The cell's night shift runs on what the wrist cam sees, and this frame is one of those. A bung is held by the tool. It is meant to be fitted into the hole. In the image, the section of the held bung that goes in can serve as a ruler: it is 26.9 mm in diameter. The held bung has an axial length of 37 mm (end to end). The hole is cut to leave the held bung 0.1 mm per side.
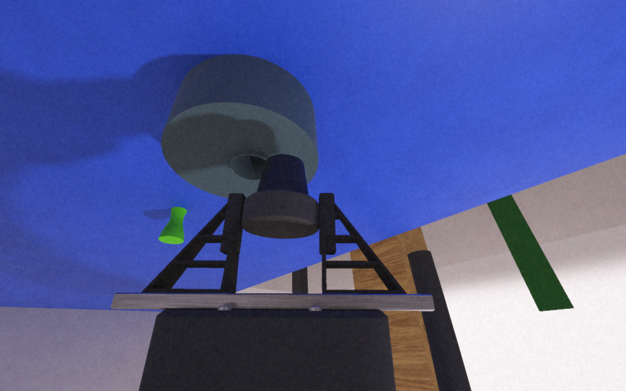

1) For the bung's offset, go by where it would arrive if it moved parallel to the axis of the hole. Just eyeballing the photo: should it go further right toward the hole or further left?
It should go further left.

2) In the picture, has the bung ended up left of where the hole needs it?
No

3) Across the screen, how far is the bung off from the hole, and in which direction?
19.5 mm to the right

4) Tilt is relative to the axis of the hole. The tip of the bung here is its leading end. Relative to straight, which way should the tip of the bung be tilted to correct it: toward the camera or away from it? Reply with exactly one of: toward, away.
away

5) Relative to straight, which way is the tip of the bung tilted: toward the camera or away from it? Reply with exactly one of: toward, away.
toward

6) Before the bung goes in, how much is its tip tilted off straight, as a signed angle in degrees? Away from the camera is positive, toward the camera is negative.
-8°

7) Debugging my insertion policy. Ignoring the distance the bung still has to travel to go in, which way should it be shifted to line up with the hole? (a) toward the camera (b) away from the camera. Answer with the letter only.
b

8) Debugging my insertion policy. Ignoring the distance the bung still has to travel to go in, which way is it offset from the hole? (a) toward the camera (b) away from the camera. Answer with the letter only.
a

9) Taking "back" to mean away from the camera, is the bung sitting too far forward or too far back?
too far forward

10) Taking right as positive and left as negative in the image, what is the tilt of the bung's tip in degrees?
2°

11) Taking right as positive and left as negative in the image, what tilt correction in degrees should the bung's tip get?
-2°

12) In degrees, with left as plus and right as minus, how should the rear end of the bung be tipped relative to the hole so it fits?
-2°
